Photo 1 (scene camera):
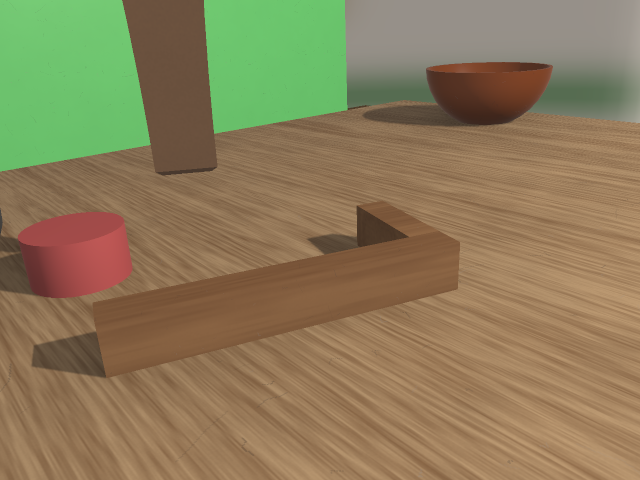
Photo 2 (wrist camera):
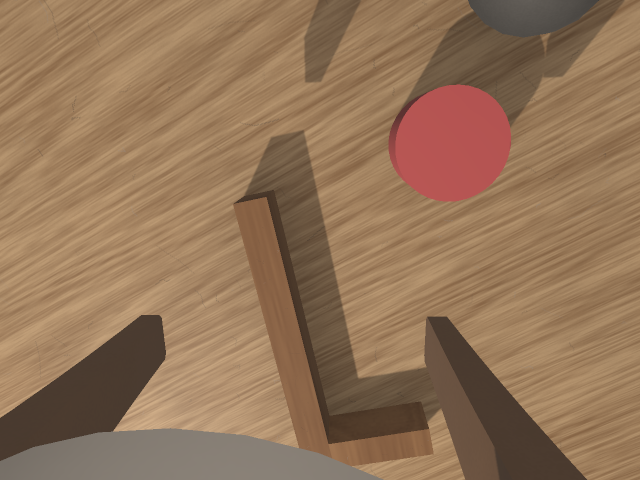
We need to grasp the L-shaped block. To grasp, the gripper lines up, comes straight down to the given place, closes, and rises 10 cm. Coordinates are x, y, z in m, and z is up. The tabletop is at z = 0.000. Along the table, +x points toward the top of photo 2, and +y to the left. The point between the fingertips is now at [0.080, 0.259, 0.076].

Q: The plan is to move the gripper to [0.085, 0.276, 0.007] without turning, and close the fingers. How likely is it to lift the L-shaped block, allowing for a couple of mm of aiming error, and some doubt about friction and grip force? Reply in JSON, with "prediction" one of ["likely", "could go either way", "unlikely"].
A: {"prediction": "likely"}
